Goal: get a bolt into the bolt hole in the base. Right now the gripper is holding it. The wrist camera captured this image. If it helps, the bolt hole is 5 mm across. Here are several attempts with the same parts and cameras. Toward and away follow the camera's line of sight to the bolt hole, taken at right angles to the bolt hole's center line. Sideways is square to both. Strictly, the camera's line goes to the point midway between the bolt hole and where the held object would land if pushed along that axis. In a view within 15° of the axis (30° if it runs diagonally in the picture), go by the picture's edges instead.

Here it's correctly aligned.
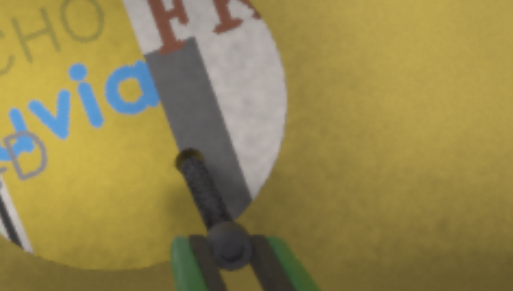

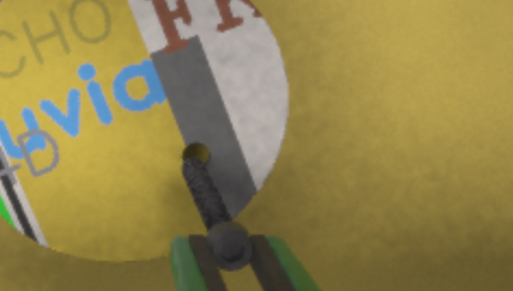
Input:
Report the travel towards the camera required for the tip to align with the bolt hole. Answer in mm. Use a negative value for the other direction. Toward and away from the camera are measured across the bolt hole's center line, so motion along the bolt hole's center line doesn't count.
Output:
-2.5
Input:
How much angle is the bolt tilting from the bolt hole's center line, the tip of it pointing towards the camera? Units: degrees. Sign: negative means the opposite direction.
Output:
-0.1
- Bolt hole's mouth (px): (196,155)
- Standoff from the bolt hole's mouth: 9.8 mm

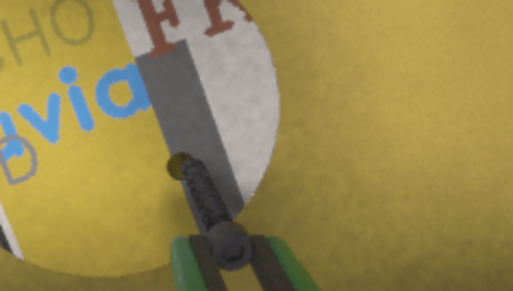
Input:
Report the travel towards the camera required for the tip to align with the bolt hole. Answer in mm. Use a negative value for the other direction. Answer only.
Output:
+0.8
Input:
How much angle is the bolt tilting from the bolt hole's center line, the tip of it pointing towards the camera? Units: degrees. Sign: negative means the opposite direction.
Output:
+0.8
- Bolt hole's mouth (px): (181,166)
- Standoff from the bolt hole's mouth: 0.9 mm

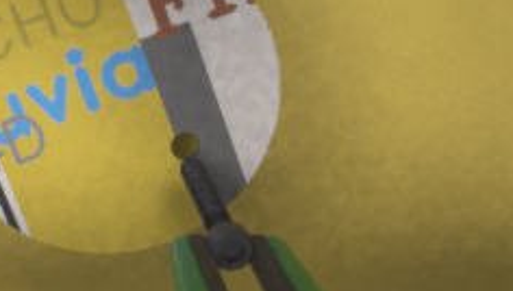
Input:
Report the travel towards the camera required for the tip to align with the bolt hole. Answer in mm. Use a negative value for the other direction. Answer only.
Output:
+1.5
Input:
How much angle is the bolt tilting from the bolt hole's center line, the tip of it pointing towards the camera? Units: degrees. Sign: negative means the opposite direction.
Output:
+0.1
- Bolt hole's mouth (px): (185,145)
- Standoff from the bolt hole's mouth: 6.0 mm
